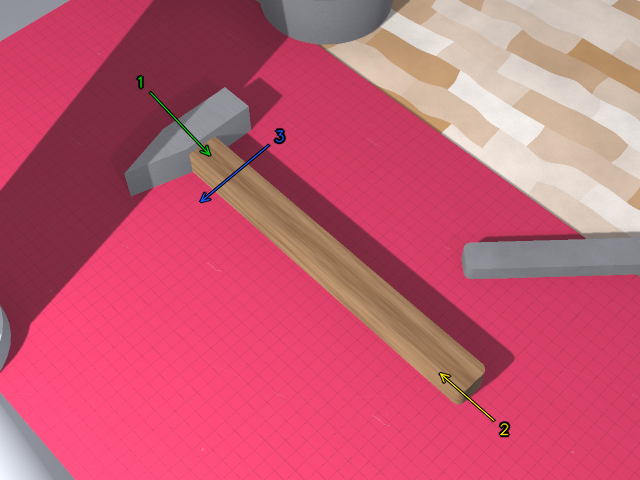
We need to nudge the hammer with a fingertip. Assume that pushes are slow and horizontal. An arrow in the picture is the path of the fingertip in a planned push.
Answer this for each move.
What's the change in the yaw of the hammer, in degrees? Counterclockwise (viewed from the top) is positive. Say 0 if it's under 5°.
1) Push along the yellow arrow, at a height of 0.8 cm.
0
